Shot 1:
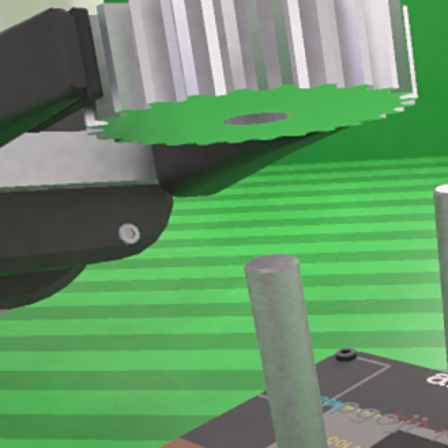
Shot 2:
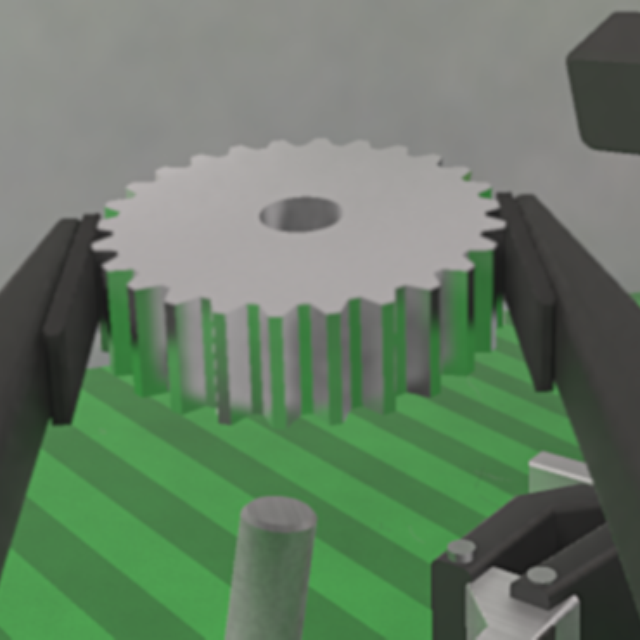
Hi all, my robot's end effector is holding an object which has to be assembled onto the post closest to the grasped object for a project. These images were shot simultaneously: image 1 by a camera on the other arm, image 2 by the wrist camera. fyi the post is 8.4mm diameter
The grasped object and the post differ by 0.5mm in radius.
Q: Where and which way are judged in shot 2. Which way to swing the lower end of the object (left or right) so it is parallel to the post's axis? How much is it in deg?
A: Left, 8 degrees
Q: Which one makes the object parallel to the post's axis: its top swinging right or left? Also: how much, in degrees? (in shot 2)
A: Right, 8 degrees
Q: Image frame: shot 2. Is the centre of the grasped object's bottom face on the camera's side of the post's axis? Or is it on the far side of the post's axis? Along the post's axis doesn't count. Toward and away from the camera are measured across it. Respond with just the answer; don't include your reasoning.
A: Far side
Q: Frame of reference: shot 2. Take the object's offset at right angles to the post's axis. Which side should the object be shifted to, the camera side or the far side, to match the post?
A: The camera side, 3.2 mm.
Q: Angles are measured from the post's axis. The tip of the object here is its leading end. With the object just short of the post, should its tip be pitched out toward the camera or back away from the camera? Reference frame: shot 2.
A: Out toward the camera
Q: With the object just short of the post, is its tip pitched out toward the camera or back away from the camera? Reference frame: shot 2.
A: Back away from the camera
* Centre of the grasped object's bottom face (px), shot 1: (257, 118)
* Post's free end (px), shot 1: (270, 260)
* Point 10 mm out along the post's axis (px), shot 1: (259, 196)
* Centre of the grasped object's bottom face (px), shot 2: (304, 311)
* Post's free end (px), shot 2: (279, 510)
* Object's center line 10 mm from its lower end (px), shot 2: (302, 230)
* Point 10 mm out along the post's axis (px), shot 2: (291, 420)
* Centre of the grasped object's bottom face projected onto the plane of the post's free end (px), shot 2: (280, 498)
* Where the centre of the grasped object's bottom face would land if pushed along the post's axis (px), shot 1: (281, 264)
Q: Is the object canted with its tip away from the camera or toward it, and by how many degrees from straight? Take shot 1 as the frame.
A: Tip toward the camera, 16°
